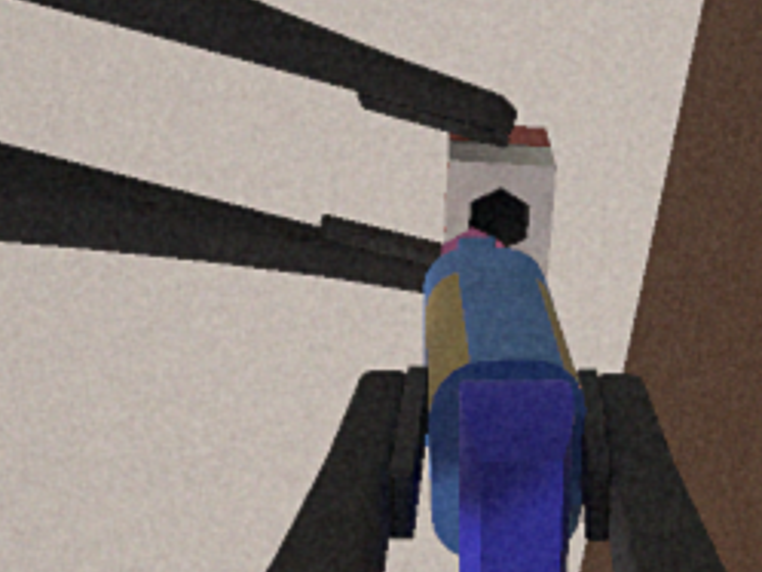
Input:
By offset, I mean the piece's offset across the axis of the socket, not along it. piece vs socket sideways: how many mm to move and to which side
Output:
4.0 mm, right
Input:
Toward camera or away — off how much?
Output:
2.0 mm away from the camera.
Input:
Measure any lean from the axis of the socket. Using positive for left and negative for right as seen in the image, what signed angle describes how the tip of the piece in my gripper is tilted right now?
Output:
2°
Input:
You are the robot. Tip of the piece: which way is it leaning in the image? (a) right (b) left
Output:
b
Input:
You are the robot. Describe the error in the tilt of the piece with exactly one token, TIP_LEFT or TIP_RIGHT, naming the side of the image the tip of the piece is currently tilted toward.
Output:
TIP_LEFT
